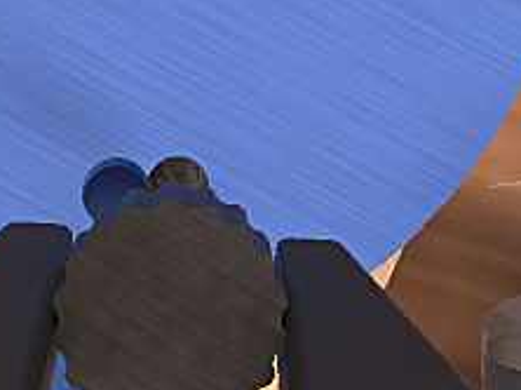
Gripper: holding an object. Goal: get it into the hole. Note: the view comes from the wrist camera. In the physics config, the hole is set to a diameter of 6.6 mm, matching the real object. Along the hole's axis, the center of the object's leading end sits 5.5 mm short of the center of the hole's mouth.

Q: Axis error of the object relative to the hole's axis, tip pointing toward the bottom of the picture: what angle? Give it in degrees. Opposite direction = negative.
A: -17
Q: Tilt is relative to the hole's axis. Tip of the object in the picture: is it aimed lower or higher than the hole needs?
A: higher
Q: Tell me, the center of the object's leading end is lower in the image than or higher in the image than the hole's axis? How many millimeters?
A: 0 mm
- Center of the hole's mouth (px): [116, 192]
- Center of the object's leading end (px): [177, 187]
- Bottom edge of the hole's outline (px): [115, 228]
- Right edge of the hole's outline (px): [150, 192]
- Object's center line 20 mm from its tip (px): [174, 238]
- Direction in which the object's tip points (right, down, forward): [0.00, 0.05, 1.00]
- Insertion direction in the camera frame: [-0.06, 0.34, 0.94]
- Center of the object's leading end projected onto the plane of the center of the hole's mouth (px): [174, 193]
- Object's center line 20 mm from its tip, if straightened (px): [190, 158]
